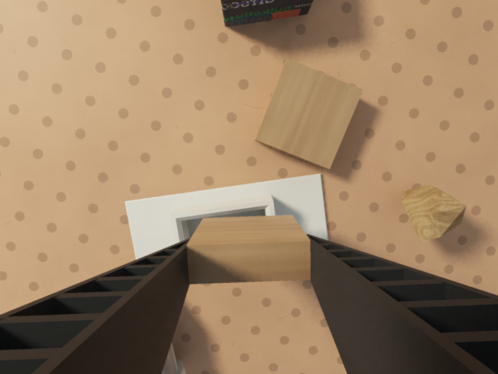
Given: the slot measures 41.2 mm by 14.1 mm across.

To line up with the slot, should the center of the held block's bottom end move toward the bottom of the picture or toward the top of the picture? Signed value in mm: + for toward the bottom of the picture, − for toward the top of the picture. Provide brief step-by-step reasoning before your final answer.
Leading end at x=248, y=230, slot at x=225, y=229
Gap along the axis ≈ 7.0 mm
Pushed straight in, it lands at x=248, y=227
Its miss has a component of 2.8 px toward the top of the picture
Scale that way ≈ 2.03 px/mm
Offset = 2.8 / 2.03 = 1.4 mm
=> 1.4
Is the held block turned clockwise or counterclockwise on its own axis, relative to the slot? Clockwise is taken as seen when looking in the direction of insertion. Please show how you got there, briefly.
Across its leading end, its midline runs from x=203, y=232 to x=292, y=229
Matched to the slot, that would run from x=204, y=237 to x=292, y=224
So it's rolled about 6° clockwise
=> clockwise
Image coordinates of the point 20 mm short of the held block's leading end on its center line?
x=248, y=244
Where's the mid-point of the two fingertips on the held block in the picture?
x=248, y=247
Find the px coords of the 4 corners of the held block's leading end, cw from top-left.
x=203, y=218, x=292, y=214, x=292, y=243, x=204, y=246
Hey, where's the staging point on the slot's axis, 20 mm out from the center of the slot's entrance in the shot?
x=221, y=242
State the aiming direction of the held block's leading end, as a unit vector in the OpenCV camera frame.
[-0.01, -0.12, 0.99]
